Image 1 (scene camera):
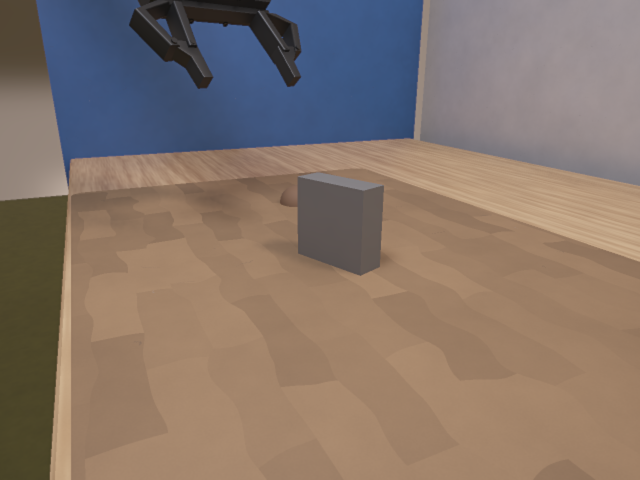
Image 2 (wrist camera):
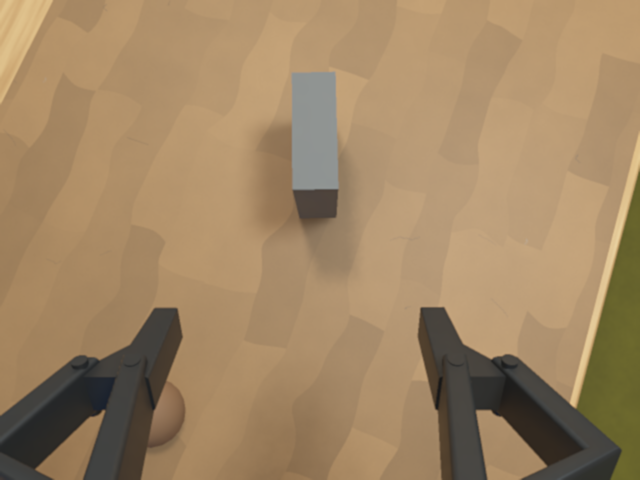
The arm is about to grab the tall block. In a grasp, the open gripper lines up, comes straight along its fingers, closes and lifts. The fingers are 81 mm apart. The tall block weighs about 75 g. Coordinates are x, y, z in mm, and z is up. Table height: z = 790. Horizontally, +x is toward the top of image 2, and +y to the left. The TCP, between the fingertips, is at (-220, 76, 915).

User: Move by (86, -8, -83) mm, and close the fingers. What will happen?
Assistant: It's held firmly, and lifts cleanly.
